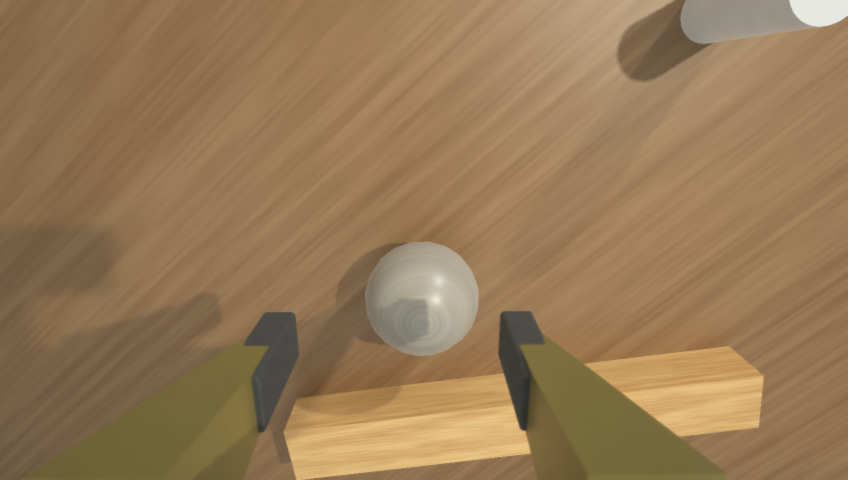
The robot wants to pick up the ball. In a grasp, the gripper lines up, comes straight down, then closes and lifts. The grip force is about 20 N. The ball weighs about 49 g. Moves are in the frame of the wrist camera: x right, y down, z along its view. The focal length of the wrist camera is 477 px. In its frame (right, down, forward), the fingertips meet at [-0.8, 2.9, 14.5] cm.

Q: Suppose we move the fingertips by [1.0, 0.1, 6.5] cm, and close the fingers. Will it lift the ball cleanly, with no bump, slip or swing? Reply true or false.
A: false
